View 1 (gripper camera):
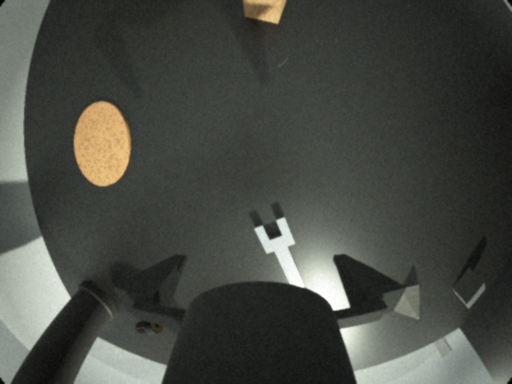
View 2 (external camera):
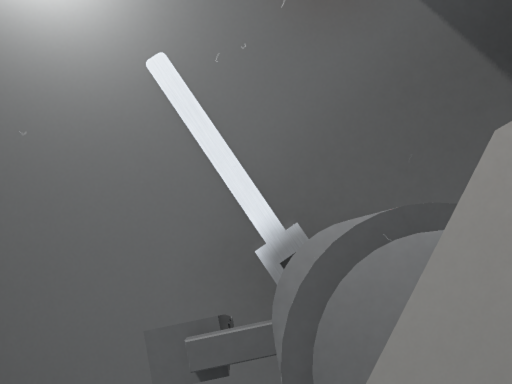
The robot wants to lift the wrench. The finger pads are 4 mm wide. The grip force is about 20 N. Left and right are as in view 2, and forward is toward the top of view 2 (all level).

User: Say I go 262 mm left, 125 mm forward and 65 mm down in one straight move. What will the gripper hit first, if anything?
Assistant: The pyramid
